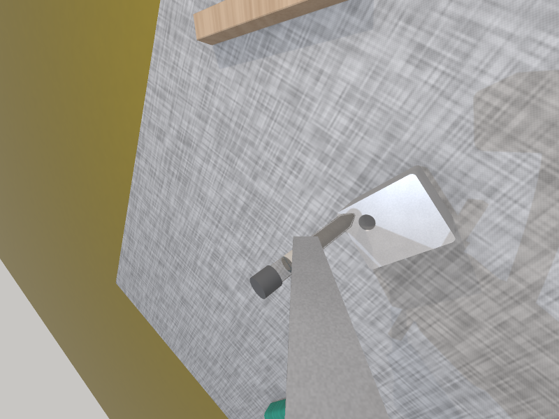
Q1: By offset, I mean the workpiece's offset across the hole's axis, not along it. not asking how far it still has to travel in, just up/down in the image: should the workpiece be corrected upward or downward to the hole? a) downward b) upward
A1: a
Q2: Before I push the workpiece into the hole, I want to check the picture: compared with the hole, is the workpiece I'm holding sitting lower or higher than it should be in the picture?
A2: higher
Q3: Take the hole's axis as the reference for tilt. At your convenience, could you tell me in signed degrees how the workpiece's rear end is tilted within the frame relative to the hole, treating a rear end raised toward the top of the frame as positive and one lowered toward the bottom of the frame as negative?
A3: -14.5°
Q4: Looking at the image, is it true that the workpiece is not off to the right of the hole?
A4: Yes
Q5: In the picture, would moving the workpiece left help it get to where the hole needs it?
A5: No
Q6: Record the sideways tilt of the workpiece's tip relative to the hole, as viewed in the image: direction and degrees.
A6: Right, 17.7°
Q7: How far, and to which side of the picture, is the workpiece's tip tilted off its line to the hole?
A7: 17.7° to the right
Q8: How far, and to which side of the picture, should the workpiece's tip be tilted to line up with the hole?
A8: 17.7° to the left
